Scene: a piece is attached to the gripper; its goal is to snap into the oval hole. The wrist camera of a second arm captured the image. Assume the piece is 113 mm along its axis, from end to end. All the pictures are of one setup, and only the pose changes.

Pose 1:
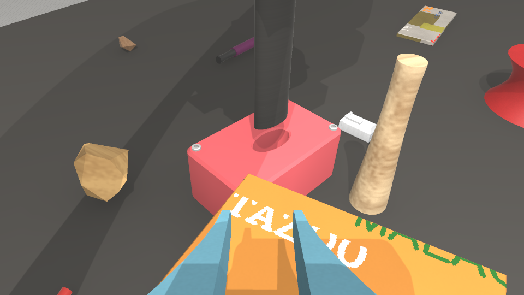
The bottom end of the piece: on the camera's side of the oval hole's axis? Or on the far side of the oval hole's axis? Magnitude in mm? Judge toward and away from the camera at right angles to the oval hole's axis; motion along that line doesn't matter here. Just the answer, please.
0.2 mm to the far side

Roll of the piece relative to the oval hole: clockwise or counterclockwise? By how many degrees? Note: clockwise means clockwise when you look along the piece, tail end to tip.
3.1 deg clockwise

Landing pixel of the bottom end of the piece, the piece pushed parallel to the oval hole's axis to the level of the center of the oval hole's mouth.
[269, 138]

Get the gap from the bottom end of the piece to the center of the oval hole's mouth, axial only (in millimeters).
13.2

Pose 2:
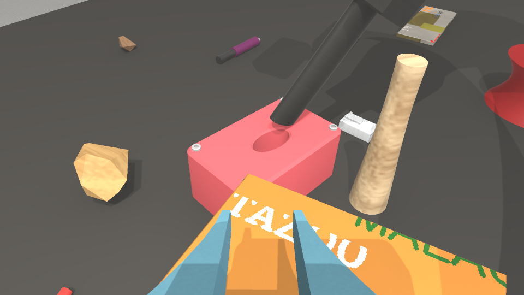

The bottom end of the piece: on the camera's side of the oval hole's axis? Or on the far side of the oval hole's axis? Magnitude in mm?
12.5 mm to the far side

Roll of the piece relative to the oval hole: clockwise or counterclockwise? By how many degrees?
1.5 deg clockwise

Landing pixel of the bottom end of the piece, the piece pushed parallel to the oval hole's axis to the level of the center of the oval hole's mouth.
[281, 127]

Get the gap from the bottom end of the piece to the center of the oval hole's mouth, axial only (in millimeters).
5.6

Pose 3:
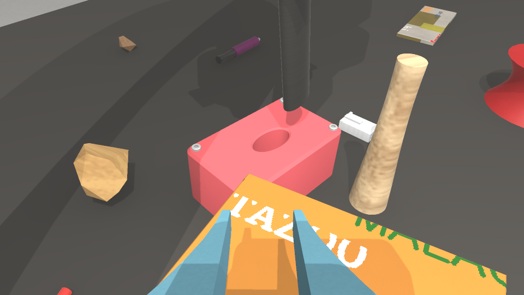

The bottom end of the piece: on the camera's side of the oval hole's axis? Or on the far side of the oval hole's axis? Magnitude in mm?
12.1 mm to the far side

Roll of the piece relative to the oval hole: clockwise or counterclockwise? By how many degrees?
13.2 deg counterclockwise

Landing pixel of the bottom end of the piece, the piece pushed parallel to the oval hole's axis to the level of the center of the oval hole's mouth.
[293, 128]

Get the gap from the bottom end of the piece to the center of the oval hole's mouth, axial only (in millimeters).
21.3

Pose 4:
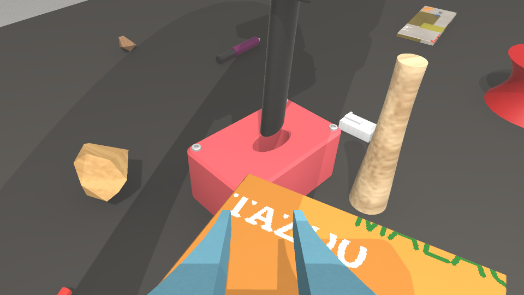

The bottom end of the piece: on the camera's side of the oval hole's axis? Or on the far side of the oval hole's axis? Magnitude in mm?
2.3 mm to the far side

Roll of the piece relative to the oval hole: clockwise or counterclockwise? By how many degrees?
20.0 deg counterclockwise

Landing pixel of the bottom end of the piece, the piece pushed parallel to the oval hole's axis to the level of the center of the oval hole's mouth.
[271, 136]

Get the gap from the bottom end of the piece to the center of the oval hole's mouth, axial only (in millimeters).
8.7

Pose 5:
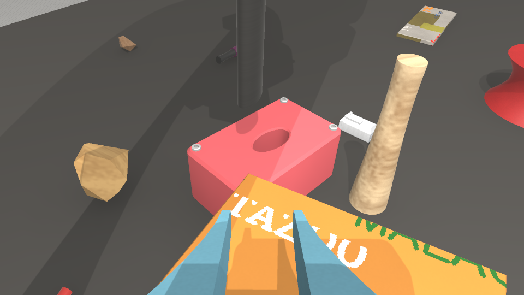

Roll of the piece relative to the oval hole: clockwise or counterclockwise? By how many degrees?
25.5 deg counterclockwise

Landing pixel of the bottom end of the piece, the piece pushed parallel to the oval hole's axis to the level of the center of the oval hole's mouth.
[249, 138]

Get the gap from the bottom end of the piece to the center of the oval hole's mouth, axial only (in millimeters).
28.6

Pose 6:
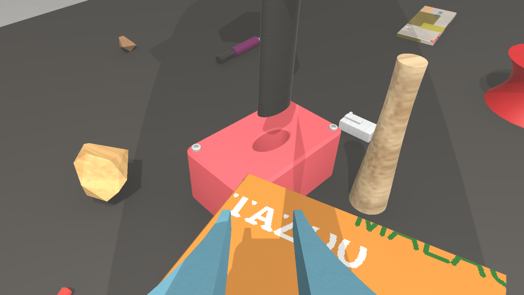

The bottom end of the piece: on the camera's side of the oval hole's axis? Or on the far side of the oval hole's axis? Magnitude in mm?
1.4 mm to the far side

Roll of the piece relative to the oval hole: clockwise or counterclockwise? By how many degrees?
0.0 deg

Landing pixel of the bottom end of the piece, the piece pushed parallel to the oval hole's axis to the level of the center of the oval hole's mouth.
[272, 137]

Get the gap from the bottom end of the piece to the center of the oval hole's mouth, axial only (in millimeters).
21.0

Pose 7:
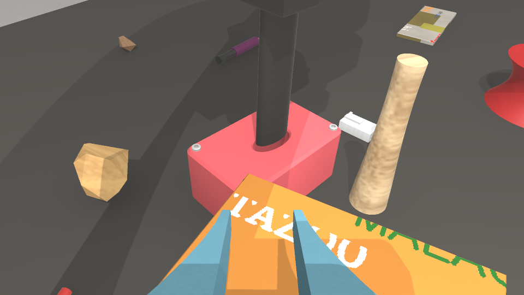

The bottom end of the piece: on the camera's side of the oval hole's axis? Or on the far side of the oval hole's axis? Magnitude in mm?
0.0 mm

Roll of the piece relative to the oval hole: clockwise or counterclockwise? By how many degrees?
0.0 deg

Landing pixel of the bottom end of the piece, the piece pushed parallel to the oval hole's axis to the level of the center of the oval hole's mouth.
[271, 139]

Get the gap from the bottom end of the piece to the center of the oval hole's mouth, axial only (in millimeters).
2.0
